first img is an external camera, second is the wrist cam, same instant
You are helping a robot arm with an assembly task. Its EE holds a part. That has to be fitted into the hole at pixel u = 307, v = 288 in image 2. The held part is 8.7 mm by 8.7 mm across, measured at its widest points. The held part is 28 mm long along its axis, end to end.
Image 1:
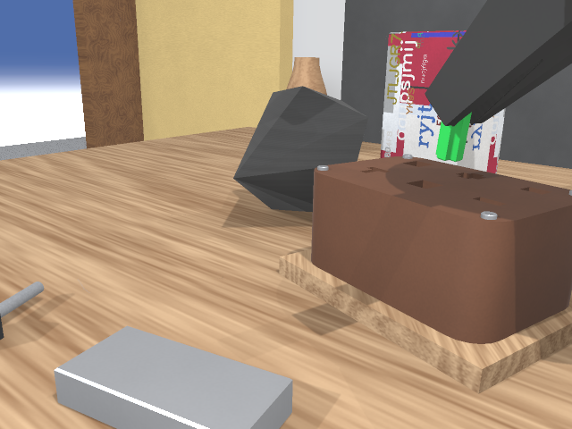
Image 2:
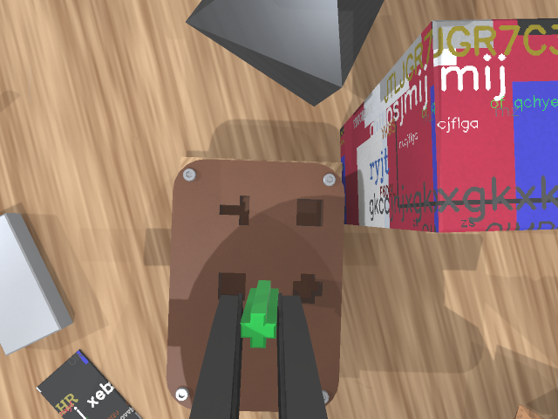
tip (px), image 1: (448, 158)
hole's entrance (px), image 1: (470, 175)
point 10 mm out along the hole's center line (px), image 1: (474, 148)
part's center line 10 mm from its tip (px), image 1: (453, 130)
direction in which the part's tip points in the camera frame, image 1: [-0.05, 0.91, 0.41]
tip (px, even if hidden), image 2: (264, 293)
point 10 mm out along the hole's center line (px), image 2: (311, 294)
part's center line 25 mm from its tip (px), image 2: (258, 326)
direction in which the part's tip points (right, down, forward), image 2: [0.03, -0.12, 0.99]
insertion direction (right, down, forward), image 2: [-0.02, 0.01, 1.00]
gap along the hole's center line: 8 mm
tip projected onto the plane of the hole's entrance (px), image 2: (264, 288)
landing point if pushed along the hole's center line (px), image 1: (446, 180)
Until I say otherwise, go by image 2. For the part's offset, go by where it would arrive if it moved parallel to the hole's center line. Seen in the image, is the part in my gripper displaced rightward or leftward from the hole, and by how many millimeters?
Leftward, 14 mm
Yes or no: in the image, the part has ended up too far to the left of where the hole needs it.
Yes
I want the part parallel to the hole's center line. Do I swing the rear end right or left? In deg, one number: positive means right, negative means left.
3
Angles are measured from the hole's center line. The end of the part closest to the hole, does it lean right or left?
It leans right.
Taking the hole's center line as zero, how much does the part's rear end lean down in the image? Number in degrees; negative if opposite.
7
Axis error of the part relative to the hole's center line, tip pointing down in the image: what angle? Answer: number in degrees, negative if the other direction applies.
-7
